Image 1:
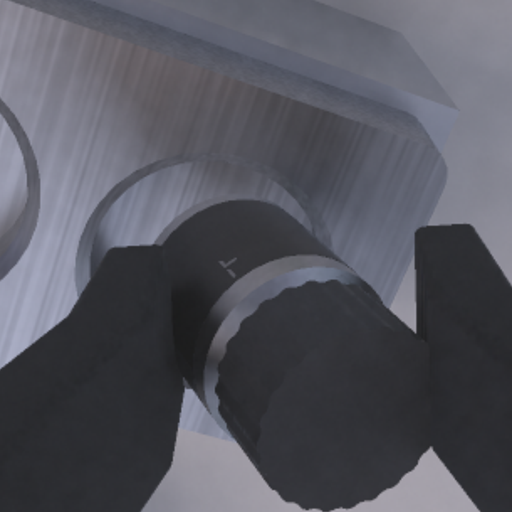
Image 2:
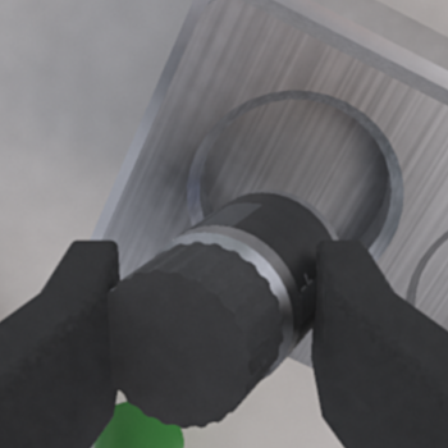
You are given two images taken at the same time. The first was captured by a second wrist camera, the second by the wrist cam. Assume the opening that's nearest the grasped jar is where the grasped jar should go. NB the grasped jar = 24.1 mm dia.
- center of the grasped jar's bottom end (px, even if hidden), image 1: [220, 273]
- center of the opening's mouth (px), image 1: [206, 277]
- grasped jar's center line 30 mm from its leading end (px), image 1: [316, 380]
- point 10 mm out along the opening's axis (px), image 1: [209, 308]
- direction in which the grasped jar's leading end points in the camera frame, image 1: [-0.42, -0.46, 0.79]
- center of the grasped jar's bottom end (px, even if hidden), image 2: [278, 256]
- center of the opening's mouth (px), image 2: [294, 199]
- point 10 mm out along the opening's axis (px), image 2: [292, 219]
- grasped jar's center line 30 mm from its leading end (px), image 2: [201, 324]
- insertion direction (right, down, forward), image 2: [0.10, -0.46, 0.88]
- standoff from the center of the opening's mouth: 12.1 mm
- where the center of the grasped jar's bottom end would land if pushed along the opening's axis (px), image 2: [281, 230]
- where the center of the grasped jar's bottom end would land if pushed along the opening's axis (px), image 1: [216, 238]
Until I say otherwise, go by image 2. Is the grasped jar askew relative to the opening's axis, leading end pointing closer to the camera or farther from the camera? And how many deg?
farther, 1°
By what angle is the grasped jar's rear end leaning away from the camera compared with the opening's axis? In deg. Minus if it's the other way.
-1
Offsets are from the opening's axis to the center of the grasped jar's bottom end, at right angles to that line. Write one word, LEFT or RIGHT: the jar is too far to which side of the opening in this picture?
LEFT
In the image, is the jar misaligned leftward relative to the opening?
Yes
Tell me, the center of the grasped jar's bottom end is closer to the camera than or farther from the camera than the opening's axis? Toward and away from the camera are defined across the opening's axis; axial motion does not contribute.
farther
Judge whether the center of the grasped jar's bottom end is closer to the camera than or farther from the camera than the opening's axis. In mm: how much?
farther, 6.0 mm
